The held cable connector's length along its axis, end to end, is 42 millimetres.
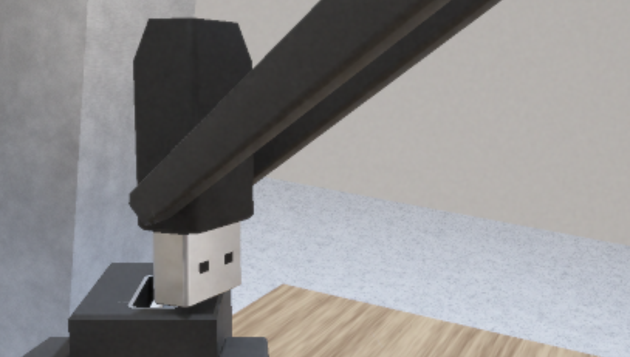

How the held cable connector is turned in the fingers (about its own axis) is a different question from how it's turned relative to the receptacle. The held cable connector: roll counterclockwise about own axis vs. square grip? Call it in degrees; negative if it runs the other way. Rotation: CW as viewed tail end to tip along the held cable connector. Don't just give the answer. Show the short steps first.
Across its tip, its midline runs from (182, 291) to (216, 296)
Square in the fingers, that would run from (181, 292) to (218, 295)
So it's rolled about 7° clockwise
So: -7
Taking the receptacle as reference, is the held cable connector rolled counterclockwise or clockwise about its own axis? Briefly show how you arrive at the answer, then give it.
Across its tip, its midline runs from (182, 291) to (216, 296)
Matched to the receptacle, that would run from (179, 293) to (219, 294)
So it's rolled about 25° clockwise
So: Clockwise
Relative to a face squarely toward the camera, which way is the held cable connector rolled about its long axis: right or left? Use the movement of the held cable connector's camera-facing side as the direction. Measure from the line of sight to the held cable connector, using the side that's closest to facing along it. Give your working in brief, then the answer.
Across its tip, its midline runs from (182, 291) to (216, 296)
Square to the camera, that would run from (179, 294) to (219, 293)
So it's rolled about 31° left
So: Left
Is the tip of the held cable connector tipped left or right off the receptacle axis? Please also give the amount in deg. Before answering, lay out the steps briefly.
Tip at (199, 293)
30 mm back along its center line: (196, 102)
If it were straight, that would be at (194, 103)
The difference has a component of 2.1 px right
At about 6.65 px/mm, that's 2.1 / 6.65 = 0.3 mm
Its tail end leans asin(0.3 / 30) = 1° that way, so its tip points left
So: 1° left
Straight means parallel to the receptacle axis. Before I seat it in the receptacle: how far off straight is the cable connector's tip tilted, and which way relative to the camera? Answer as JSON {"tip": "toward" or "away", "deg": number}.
{"tip": "toward", "deg": 3}
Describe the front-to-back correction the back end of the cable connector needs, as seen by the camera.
Leaning toward the camera
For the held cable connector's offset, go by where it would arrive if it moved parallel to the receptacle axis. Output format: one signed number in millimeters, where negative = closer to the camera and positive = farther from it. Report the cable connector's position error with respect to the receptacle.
-6.2
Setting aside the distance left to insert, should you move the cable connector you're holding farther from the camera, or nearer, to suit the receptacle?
Farther
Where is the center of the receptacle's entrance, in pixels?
(161, 290)
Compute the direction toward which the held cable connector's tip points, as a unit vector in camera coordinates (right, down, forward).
[0.00, 0.98, 0.19]
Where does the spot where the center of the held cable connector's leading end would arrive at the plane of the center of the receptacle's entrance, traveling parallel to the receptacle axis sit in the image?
(199, 300)
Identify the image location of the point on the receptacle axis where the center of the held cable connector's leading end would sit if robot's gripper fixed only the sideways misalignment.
(161, 284)
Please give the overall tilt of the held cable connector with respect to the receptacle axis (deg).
3
